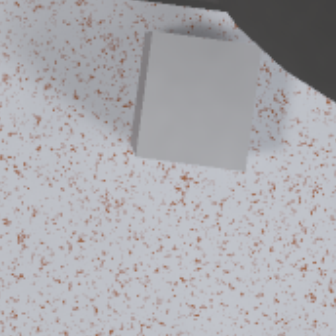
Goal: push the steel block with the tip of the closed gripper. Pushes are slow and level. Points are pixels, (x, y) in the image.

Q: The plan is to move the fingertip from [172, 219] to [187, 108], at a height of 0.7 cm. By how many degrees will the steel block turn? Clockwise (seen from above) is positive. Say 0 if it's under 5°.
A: 0
